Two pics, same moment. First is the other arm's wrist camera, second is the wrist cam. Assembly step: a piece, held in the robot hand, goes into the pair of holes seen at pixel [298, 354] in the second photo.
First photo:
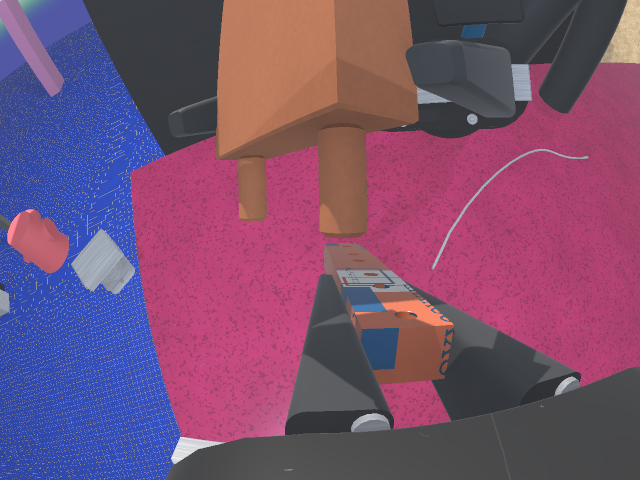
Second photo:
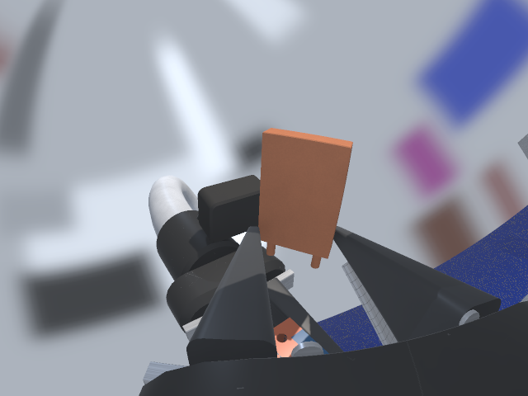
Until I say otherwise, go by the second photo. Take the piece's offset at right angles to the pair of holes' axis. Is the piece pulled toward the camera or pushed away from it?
pushed
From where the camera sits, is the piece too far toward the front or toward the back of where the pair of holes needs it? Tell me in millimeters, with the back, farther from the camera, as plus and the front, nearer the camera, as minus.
+50 mm
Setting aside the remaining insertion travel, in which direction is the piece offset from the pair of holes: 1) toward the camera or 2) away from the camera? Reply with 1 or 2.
2
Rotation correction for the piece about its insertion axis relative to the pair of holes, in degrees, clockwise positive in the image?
+30
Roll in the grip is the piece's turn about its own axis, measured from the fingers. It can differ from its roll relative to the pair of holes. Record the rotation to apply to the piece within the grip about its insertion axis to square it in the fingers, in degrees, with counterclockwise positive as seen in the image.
+25°
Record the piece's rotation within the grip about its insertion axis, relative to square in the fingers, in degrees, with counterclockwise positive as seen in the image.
-25°
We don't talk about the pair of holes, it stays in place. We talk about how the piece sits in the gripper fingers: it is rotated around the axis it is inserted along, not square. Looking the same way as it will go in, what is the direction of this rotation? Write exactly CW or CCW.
CW
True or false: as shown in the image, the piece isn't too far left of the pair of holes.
False
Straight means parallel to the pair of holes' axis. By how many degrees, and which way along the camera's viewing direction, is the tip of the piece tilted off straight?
2° toward the camera
